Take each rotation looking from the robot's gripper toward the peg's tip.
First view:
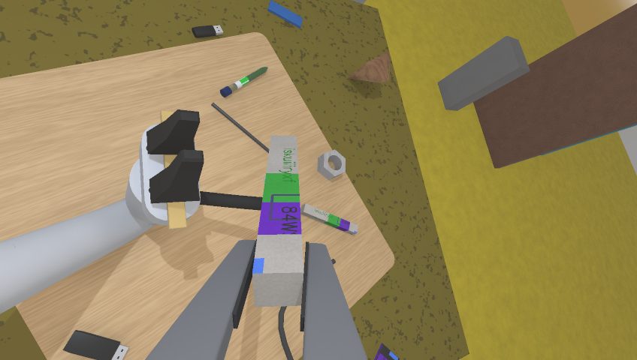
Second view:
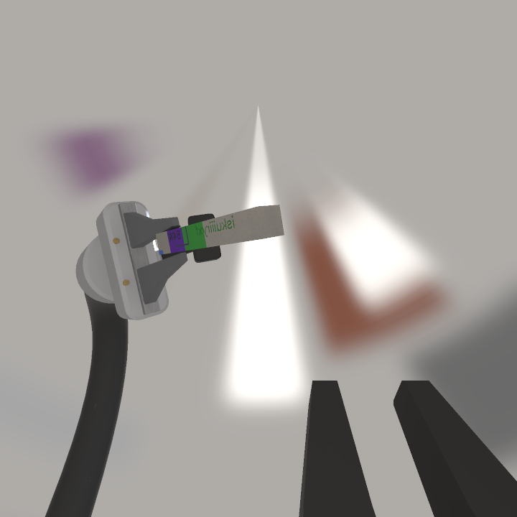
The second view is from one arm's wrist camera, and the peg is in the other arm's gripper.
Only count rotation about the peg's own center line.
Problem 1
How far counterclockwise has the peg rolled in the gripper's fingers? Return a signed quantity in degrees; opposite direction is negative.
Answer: -0.2
